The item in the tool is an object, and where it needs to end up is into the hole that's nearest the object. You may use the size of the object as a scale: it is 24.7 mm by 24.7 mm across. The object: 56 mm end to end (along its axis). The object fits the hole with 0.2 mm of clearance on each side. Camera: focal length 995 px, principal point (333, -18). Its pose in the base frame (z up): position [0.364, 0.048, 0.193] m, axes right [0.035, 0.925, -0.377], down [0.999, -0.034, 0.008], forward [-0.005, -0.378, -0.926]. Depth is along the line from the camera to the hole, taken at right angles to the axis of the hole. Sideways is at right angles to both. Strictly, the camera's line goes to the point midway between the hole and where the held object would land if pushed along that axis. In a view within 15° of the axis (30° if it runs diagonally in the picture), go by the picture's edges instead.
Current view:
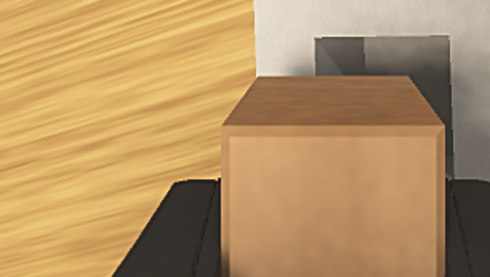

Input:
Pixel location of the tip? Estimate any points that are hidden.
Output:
(333, 150)
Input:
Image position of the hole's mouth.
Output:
(382, 107)
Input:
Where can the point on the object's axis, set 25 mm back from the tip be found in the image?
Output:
(333, 181)
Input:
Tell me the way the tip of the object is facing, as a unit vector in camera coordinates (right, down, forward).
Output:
[0.00, -0.01, 1.00]
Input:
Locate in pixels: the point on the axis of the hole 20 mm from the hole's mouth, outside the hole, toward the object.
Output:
(340, 123)
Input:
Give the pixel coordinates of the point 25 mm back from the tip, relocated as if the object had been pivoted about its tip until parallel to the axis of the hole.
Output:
(266, 178)
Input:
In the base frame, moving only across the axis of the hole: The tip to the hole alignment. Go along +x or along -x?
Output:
-x
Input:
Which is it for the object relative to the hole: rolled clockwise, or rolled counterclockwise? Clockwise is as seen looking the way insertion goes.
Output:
clockwise
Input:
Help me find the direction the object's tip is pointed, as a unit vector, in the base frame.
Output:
[-0.01, -0.38, -0.93]
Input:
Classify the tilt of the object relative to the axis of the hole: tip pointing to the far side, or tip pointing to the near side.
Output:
far side
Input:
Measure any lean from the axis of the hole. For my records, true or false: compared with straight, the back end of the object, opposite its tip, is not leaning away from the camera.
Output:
True
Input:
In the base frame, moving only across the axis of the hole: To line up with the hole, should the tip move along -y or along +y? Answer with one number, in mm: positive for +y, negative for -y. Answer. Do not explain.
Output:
4.5
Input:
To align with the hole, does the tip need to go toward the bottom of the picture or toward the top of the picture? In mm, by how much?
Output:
3.4 mm up
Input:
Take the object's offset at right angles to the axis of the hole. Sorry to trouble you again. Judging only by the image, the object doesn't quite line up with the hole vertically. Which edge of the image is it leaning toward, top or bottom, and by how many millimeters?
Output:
Bottom, 3.4 mm
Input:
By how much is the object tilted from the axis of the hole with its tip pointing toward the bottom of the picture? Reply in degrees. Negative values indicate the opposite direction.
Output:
-9
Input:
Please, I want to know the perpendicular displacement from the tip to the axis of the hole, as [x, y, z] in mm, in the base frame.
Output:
[-5.4, 4.5, 0.0]
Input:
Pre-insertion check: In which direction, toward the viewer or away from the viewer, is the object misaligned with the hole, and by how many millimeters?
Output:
Away from the viewer, 6.2 mm
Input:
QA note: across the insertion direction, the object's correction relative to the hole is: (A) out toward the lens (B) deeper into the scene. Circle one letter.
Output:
A
